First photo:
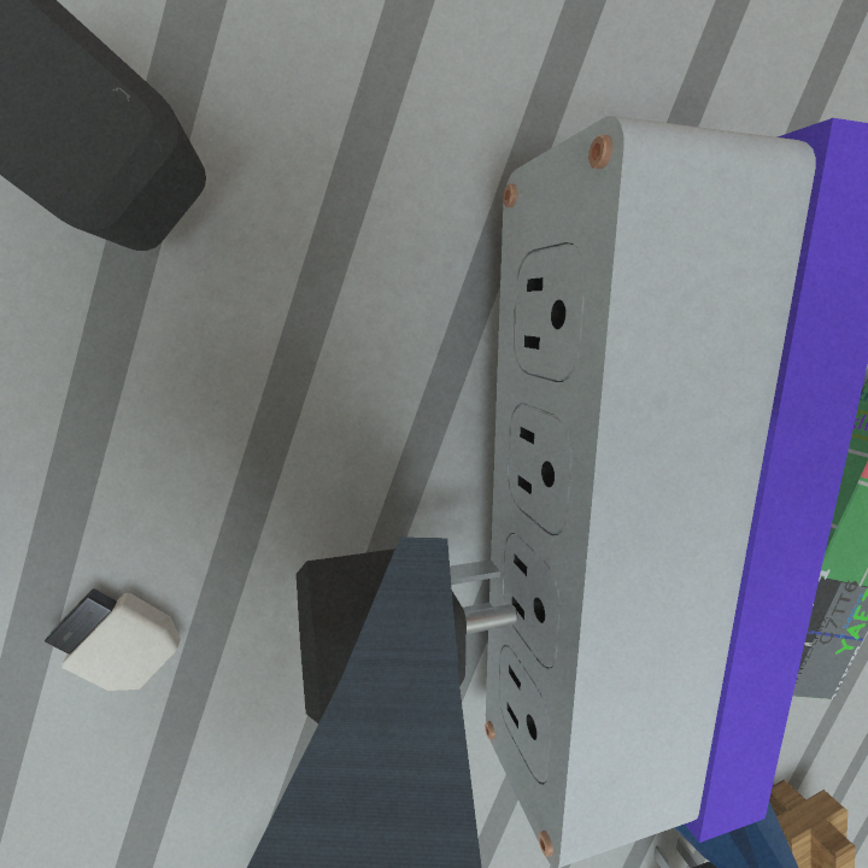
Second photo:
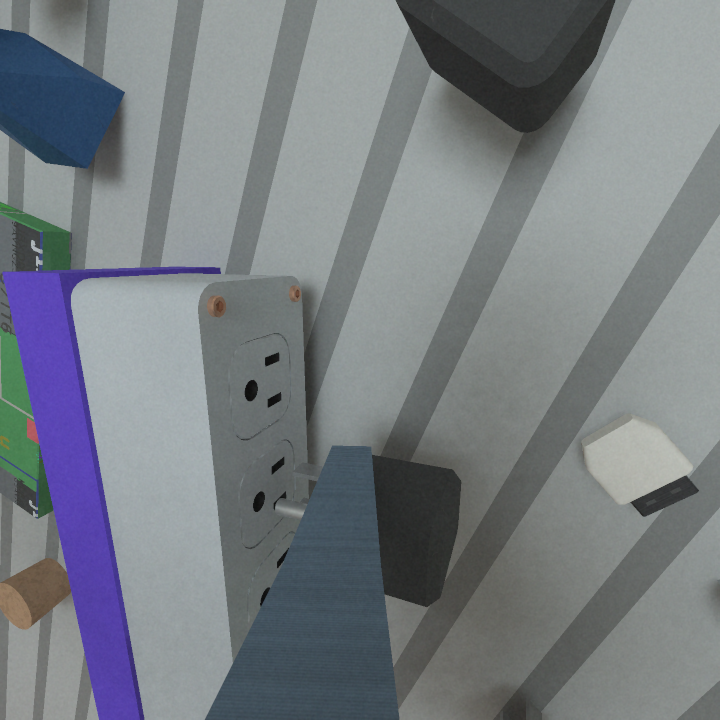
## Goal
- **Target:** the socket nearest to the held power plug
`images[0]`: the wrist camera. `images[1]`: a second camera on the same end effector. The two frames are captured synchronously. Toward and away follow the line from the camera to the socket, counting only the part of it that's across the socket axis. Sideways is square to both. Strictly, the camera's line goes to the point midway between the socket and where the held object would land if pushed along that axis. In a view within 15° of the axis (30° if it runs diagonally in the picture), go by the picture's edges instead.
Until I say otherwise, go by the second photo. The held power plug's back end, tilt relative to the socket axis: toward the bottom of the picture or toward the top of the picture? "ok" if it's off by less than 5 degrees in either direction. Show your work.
Tip at [288, 495]
30 mm back along its center line: [381, 517]
If it were straight, that would be at [381, 517]
The difference has a component of 0.0 px toward the top of the picture
At about 3.78 px/mm, that's 0.0 / 3.78 = 0.0 mm
Its back end leans asin(0.0 / 30) = 0° that way
Answer: ok

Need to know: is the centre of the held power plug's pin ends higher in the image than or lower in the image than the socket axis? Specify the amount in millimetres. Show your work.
Tip at [288, 495], socket at [270, 491]
Gap along the axis ≈ 6.5 mm
Pushed straight in, it lands at [270, 491]
Its miss has a component of 0.5 px toward the top of the picture
Scale that way ≈ 3.41 px/mm
Offset = 0.5 / 3.41 = 0.1 mm
Answer: Higher, 0.1 mm

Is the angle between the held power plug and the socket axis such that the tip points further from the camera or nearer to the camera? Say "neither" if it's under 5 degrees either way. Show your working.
If it were straight, the held power plug would be seen about 63° from end-on
It's seen about 63° from end-on
Its back end leans 63 - 63 = 0°
Answer: neither
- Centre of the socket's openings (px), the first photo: [528, 596]
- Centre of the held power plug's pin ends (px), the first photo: [504, 600]
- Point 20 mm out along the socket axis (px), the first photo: [453, 610]
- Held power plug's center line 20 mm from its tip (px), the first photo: [427, 614]
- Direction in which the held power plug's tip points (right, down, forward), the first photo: [0.96, -0.07, 0.28]
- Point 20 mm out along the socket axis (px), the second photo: [328, 505]
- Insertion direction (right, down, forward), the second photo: [-0.93, -0.10, 0.35]
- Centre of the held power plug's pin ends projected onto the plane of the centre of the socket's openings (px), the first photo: [527, 596]

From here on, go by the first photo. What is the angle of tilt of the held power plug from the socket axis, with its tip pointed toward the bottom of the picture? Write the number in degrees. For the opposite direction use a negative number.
0
